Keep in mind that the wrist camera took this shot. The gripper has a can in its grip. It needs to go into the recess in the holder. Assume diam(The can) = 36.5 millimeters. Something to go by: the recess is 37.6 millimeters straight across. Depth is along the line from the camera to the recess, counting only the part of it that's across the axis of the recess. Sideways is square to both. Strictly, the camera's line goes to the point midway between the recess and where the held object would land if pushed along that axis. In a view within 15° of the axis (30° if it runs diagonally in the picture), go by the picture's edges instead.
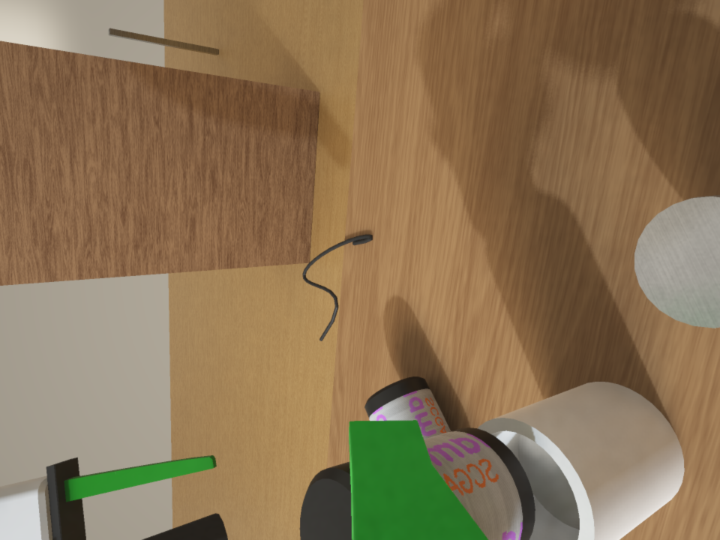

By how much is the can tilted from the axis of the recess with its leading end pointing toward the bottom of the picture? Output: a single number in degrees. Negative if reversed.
1
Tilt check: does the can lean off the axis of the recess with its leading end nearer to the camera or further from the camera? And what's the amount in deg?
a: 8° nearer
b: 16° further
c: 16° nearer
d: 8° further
d
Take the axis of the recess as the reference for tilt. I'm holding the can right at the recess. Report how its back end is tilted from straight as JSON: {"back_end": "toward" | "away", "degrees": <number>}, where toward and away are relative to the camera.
{"back_end": "toward", "degrees": 8}
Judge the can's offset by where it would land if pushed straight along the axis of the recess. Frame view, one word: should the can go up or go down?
down
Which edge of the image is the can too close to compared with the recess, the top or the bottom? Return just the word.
top
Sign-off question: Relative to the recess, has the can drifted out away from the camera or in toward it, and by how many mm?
Out away from the camera, 3.8 mm
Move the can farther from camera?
No
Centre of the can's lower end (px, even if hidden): (484, 488)
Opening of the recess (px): (521, 493)
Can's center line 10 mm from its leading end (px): (463, 497)
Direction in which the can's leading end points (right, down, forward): [0.77, 0.04, 0.64]
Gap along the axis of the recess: 9.2 mm
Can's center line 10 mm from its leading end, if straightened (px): (461, 499)
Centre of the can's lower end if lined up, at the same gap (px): (502, 504)
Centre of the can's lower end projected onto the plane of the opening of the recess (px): (503, 478)
